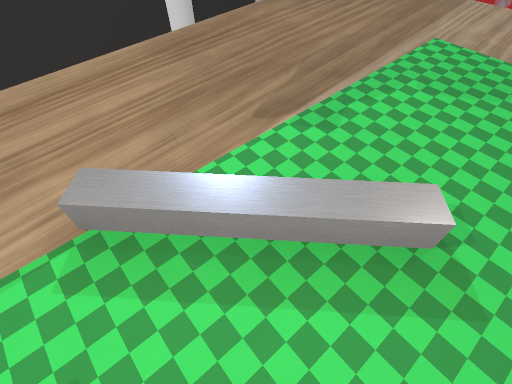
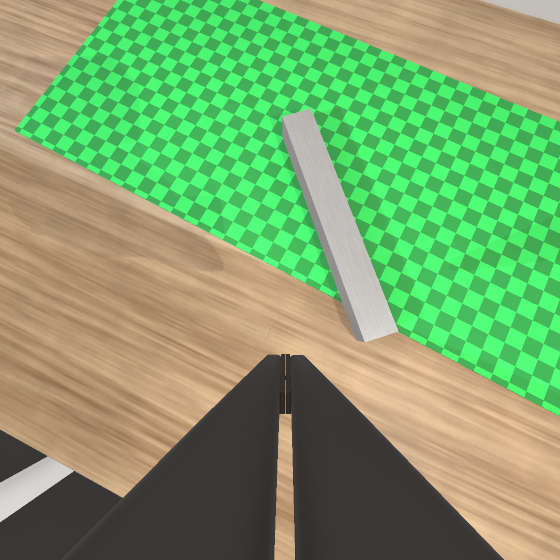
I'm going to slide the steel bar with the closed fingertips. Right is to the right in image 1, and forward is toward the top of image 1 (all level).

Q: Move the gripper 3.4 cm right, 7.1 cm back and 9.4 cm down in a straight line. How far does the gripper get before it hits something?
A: About 9.9 cm
